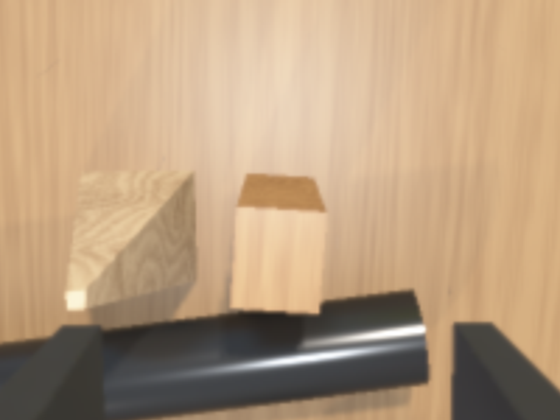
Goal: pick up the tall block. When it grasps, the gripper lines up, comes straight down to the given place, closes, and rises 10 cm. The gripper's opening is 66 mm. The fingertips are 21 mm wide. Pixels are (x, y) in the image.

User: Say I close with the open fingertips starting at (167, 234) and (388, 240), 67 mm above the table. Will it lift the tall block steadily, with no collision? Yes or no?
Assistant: Yes
